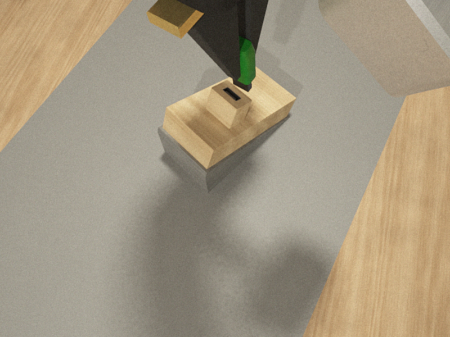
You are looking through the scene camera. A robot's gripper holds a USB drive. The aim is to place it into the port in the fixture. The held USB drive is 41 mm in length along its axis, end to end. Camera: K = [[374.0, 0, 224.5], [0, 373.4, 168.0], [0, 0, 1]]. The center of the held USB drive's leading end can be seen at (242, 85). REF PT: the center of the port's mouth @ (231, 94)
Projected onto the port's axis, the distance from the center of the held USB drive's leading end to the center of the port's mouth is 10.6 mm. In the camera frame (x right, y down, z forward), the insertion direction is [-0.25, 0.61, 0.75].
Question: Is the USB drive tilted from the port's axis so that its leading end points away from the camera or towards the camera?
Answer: away
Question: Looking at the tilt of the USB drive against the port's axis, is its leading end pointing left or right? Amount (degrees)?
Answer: right, 15 degrees
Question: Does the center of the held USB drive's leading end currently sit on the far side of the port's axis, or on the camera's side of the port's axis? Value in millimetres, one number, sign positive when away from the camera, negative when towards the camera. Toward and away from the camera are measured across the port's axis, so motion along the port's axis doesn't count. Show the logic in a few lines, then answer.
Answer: Leading end at (242, 85), port at (231, 94)
Gap along the axis ≈ 10.6 mm
Pushed straight in, it lands at (237, 98)
Its miss has a component of 1.9 px towards the camera
Scale that way ≈ 0.94 px/mm
Offset = 1.9 / 0.94 = 2.0 mm
=> -2.0
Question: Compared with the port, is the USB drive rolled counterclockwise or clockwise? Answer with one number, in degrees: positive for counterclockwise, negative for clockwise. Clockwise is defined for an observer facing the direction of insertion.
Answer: 9
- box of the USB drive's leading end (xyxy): [232, 79, 252, 92]
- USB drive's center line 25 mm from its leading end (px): (240, 61)
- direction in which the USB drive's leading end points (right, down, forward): [0.10, 0.37, 0.92]
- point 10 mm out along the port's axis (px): (235, 82)
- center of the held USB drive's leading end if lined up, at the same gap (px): (236, 81)
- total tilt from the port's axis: 26 degrees
